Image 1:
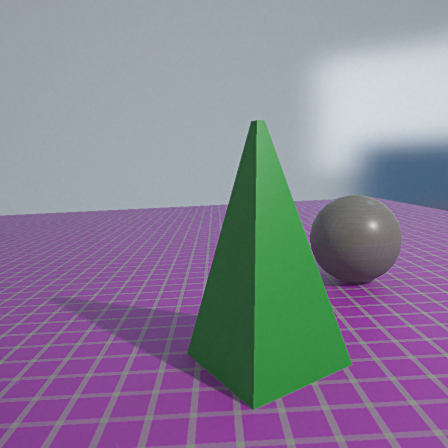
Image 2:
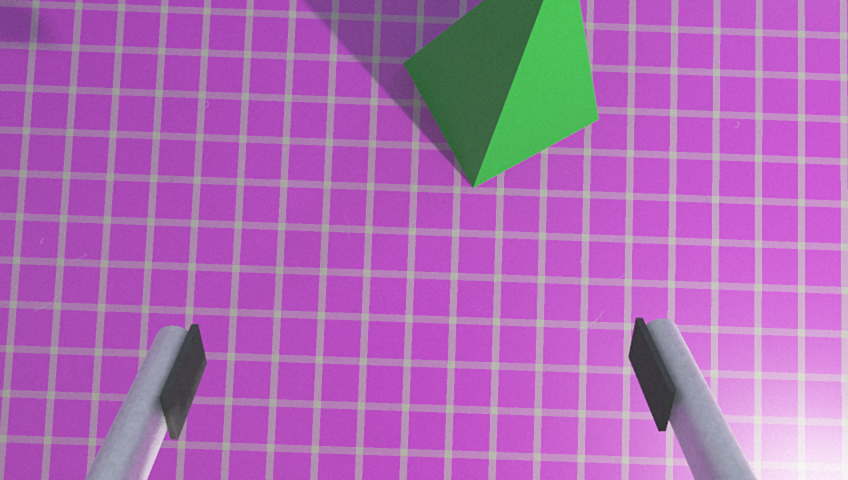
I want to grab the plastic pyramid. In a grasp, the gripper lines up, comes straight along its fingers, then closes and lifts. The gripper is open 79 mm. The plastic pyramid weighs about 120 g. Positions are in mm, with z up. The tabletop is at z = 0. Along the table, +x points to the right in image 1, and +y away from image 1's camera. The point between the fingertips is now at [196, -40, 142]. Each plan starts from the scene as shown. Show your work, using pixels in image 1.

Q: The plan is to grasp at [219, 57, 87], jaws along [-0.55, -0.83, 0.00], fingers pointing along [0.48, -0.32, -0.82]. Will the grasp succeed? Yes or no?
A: Open fingertips: [197, 185] and [282, 176]
Their height above the table: 87 mm
Way in: clear.
The fingers overlap it by 7 mm from their tips.
They meet a corner or a slope.
That's too steep for friction to hold.
Answer: No

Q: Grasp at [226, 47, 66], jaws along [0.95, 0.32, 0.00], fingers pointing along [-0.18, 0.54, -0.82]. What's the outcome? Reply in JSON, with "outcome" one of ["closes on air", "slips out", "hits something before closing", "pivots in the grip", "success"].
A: Open fingertips: [180, 235] and [337, 219]
Their height above the table: 66 mm
Way in: clear.
The fingers overlap it by 21 mm from their tips.
Width at the pads: 28 mm
Once gripped, the pads press on it about 20° from head-on.
Weight: about 120 g
Center of mass: [263, 298]
The pads can hold that.
Answer: {"outcome": "success"}

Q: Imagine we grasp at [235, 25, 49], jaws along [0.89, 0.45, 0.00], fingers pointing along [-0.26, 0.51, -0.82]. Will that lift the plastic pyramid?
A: Open fingertips: [206, 291] and [365, 259]
Their height above the table: 49 mm
Way in: clear.
Between the pads: nothing. They close 6 mm short of it.
Answer: No.

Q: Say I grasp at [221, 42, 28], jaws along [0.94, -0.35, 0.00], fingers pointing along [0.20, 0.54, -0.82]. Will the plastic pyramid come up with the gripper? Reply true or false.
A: Open fingertips: [180, 302] and [346, 317]
Their height above the table: 28 mm
Way in: clear.
The fingers overlap it by 31 mm from their tips.
They meet a corner or a slope.
That's too steep for friction to hold.
Answer: false

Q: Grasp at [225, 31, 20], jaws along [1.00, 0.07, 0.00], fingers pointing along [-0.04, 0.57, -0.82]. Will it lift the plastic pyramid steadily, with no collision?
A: Open fingertips: [180, 344] and [358, 330]
Their height above the table: 20 mm
Way in: clear.
The fingers overlap it by 20 mm from their tips.
They meet a corner or a slope.
That's too steep for friction to hold.
Answer: No.

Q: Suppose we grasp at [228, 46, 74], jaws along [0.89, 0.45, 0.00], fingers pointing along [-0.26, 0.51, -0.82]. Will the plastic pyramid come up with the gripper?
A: Open fingertips: [187, 219] and [335, 203]
Their height above the table: 74 mm
Way in: clear.
The fingers overlap it by 15 mm from their tips.
Width at the pads: 23 mm
Once gripped, the pads press on it about 15° from head-on.
Weight: about 120 g
Center of mass: [263, 298]
The pads can hold that.
Answer: Yes

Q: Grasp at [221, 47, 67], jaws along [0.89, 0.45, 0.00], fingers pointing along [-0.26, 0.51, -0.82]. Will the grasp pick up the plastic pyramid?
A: Open fingertips: [171, 235] and [320, 216]
Their height above the table: 67 mm
Way in: clear.
The fingers overlap it by 21 mm from their tips.
Width at the pads: 27 mm
Once gripped, the pads press on it about 15° from head-on.
Weight: about 120 g
Center of mass: [263, 298]
The pads can hold that.
Answer: Yes.
